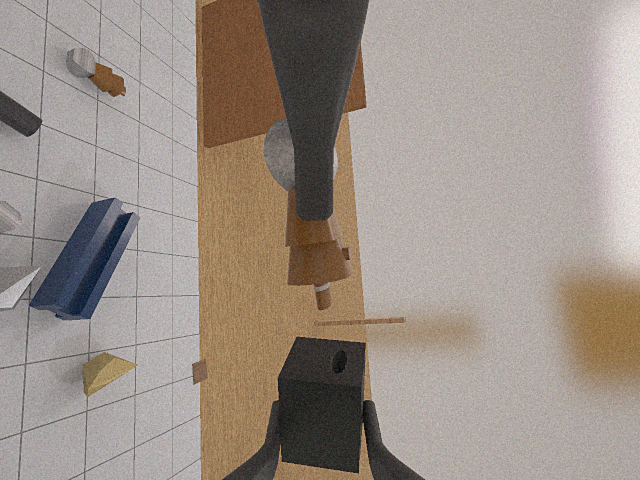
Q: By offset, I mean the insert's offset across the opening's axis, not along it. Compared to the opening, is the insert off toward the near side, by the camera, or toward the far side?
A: Toward the far side, 1.5 mm.

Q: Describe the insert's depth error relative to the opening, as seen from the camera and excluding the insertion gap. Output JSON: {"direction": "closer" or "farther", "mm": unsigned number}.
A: {"direction": "farther", "mm": 1.5}

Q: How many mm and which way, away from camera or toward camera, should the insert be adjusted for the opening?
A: 1.5 mm toward the camera.

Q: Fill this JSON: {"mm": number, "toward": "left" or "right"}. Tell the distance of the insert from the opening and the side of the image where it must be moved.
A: {"mm": 4.5, "toward": "right"}

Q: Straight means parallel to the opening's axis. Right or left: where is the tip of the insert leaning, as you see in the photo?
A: right

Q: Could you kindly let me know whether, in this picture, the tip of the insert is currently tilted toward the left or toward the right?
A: The tip is tilted toward the right.

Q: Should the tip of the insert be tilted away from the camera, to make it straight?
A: Yes

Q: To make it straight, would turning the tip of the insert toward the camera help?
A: No

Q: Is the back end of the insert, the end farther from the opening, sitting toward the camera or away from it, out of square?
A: Away from it
